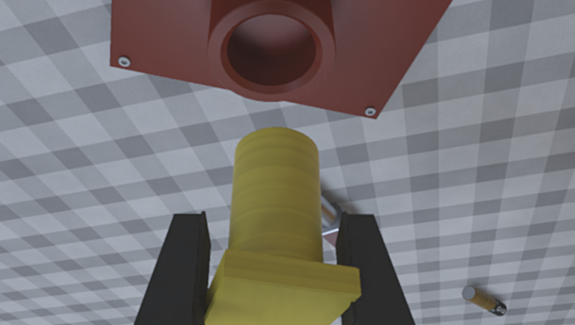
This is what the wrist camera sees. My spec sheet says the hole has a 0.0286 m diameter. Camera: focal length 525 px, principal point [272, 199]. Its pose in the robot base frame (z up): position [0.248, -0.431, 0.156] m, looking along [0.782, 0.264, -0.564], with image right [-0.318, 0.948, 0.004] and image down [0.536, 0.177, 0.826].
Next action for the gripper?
It's lined up and straight, so guide it straight in.
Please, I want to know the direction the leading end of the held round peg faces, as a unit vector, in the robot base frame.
[-0.01, 0.02, -1.00]
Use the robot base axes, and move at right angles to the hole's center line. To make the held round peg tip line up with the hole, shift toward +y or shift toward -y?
-y
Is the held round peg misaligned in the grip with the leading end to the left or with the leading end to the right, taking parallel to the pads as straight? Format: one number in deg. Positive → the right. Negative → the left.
1
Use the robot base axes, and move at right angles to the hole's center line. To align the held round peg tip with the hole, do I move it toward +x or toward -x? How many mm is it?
0.3 mm +x
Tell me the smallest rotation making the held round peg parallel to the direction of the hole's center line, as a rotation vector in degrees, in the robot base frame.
[-1, 0, 0]
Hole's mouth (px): [271, 56]
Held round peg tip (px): [276, 150]
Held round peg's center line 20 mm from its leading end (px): [275, 210]
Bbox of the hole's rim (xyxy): [226, 19, 316, 89]
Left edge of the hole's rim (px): [226, 57]
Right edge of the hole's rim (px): [316, 56]
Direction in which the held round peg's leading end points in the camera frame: [0.02, -0.83, 0.56]
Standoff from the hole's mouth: 38.3 mm
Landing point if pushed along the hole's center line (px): [275, 57]
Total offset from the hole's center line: 1.4 mm
